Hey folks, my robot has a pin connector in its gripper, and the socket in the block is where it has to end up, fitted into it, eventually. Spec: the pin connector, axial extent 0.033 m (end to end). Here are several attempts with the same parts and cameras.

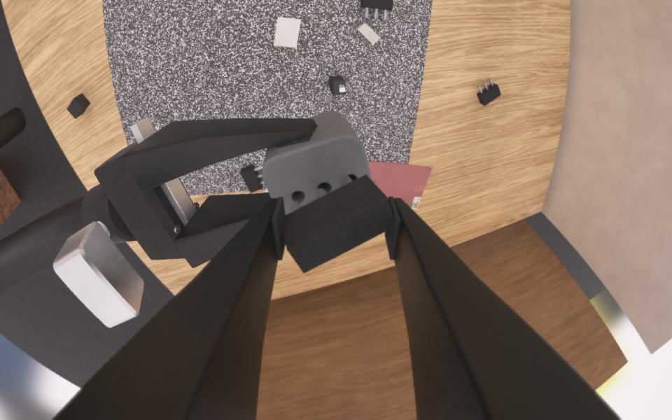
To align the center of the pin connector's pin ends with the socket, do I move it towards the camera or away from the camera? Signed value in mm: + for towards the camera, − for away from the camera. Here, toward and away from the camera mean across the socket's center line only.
0
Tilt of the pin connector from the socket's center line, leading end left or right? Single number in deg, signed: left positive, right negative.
9
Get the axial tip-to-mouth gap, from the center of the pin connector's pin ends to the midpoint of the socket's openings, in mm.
2 mm

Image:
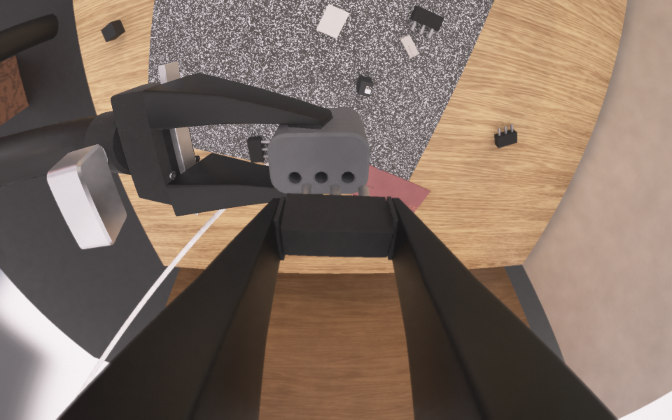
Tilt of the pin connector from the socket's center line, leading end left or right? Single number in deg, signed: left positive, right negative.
1
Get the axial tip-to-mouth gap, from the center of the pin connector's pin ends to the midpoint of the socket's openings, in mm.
9 mm

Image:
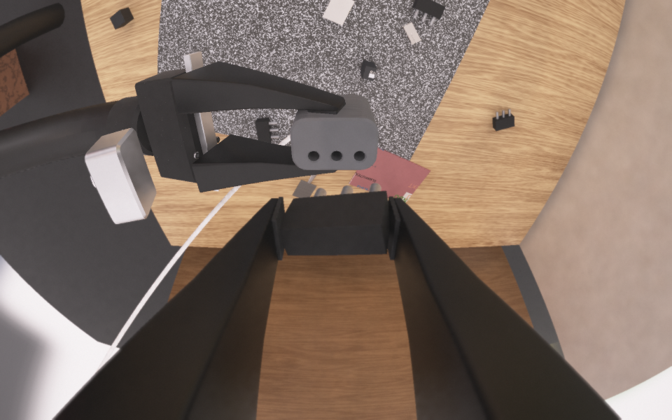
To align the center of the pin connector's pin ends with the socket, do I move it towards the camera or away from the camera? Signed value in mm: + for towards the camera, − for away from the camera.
-1
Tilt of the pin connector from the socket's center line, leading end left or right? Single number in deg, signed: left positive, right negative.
-13
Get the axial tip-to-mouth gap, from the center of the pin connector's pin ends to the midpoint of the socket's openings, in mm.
33 mm

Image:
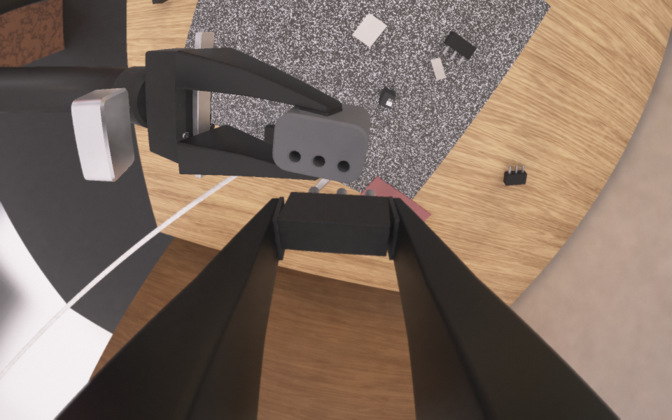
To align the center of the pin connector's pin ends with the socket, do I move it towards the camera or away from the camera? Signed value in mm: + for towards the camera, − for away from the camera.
2
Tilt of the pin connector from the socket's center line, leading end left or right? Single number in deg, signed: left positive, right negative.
1
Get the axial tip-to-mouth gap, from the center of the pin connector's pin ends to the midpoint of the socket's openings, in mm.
17 mm

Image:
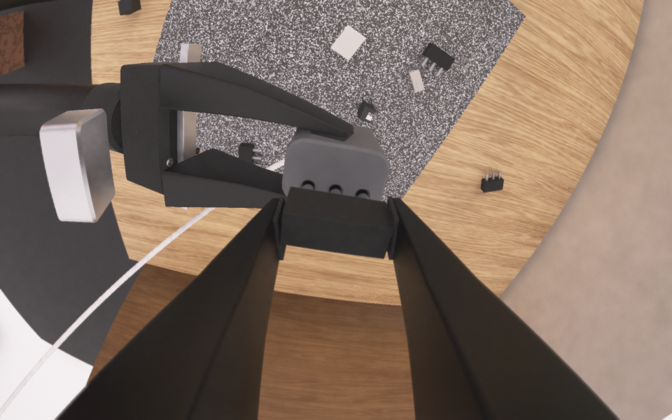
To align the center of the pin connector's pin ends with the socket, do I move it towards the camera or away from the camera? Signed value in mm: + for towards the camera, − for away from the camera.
0
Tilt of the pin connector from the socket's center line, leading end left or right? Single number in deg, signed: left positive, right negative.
0
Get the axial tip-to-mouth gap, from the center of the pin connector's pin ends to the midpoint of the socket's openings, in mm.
2 mm

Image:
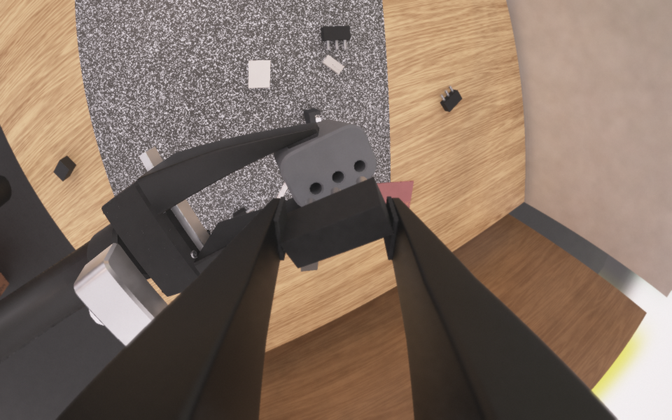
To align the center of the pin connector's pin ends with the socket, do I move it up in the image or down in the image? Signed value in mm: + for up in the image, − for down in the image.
2
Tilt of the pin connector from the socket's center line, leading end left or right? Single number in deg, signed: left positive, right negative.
-16
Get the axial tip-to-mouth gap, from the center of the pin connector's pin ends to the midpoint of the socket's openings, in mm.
15 mm

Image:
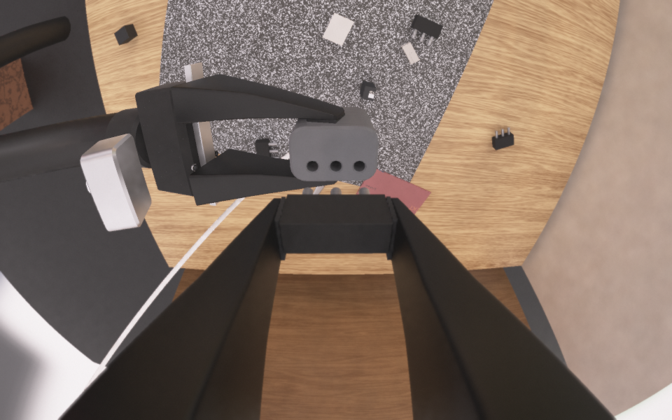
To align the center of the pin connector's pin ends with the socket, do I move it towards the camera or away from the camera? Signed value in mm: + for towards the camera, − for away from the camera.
0
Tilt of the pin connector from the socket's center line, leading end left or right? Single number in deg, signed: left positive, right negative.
0
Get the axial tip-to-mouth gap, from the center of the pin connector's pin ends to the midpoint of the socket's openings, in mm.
27 mm

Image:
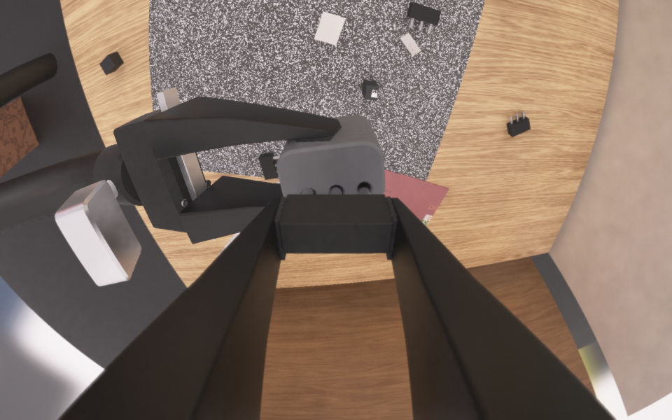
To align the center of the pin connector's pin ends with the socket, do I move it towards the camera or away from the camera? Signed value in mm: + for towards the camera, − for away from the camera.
0
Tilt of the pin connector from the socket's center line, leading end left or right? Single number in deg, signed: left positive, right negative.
0
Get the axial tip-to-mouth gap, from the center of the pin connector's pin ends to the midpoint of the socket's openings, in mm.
0 mm
